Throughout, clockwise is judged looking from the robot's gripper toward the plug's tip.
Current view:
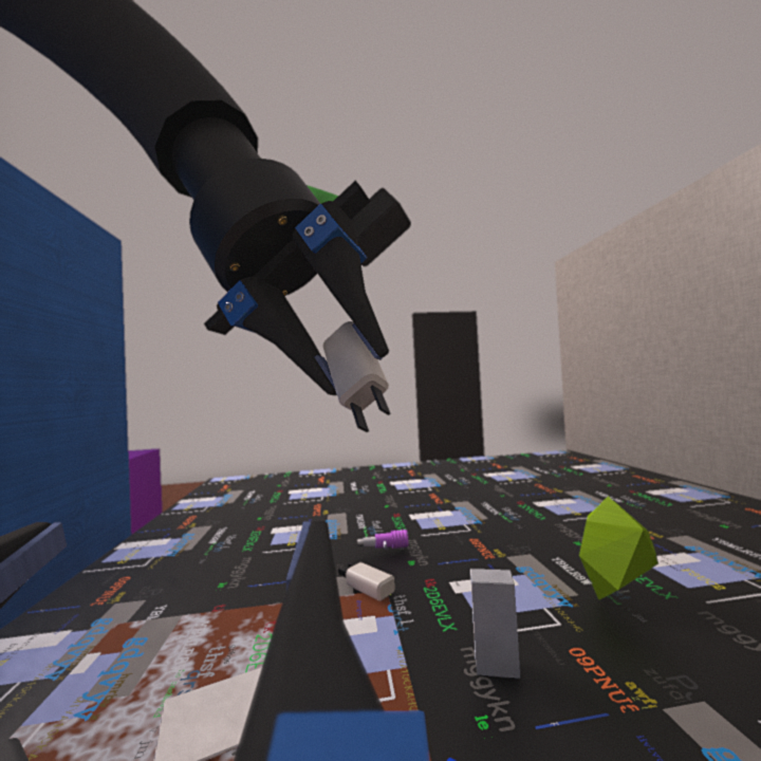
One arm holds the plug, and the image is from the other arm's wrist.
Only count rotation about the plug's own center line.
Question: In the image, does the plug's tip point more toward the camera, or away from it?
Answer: toward
